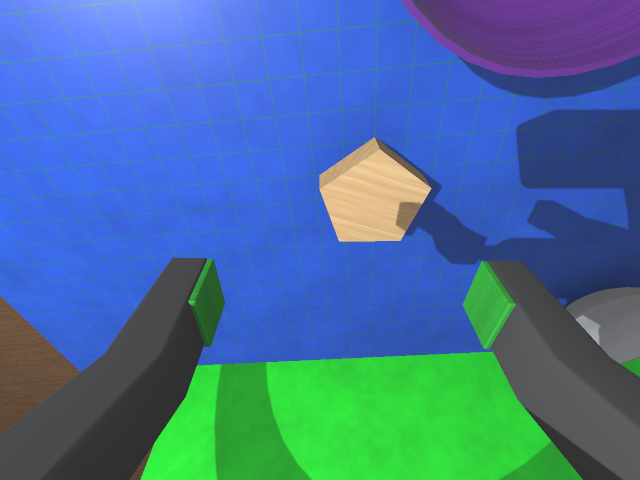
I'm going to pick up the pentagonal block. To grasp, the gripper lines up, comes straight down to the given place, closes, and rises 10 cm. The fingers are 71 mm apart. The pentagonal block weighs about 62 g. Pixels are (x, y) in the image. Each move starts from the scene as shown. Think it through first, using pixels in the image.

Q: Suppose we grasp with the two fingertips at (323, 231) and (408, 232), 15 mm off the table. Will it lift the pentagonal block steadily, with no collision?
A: Way in: clear.
The fingers overlap it by 9 mm from their tips.
Width at the pads: 55 mm
Once gripped, the pads press on it about 20° from head-on.
Weight: about 62 g
Center of mass: (371, 196), 31 mm horizontally from the middle of where it's gripped
The pads can hold that.
Answer: Yes.

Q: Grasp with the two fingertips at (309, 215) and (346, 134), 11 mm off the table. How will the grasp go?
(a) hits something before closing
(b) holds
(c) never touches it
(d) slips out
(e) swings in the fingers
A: Way in: clear.
The fingers overlap it by 13 mm from their tips.
They meet a corner or a slope.
That's too steep for friction to hold.
Answer: d

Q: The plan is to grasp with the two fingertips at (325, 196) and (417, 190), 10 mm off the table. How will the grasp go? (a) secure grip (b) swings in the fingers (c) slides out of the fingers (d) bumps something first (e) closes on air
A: Way in: a finger hits the pentagonal block at (425, 188).
Answer: d

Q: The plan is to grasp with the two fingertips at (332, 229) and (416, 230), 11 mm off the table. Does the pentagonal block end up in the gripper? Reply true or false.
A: Way in: clear.
The fingers overlap it by 13 mm from their tips.
Width at the pads: 55 mm
Once gripped, the pads press on it about 20° from head-on.
Weight: about 62 g
Center of mass: (371, 196), 31 mm horizontally from the middle of where it's gripped
The pads can hold that.
Answer: true

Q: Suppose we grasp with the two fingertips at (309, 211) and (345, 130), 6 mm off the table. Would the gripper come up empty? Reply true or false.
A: Way in: clear.
The fingers overlap it by 18 mm from their tips.
They only catch its edge, so the first finger pushes it aside.
Answer: true

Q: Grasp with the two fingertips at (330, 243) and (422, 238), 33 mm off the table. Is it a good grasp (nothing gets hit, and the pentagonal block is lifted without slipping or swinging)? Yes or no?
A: Way in: clear.
Between the pads: nothing. They close 8 mm short of it.
Answer: No

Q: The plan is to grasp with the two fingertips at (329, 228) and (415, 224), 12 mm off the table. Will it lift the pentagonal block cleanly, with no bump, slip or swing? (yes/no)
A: Way in: clear.
The fingers overlap it by 12 mm from their tips.
Width at the pads: 58 mm
Once gripped, the pads press on it about 20° from head-on.
Weight: about 62 g
Center of mass: (371, 196), 29 mm horizontally from the middle of where it's gripped
The pads can hold that.
Answer: yes

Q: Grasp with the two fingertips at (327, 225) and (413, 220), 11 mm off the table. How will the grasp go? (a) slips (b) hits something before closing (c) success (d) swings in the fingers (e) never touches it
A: Way in: clear.
The fingers overlap it by 14 mm from their tips.
Width at the pads: 60 mm
Once gripped, the pads press on it about 20° from head-on.
Weight: about 62 g
Center of mass: (371, 196), 27 mm horizontally from the middle of where it's gripped
The pads can hold that.
Answer: c
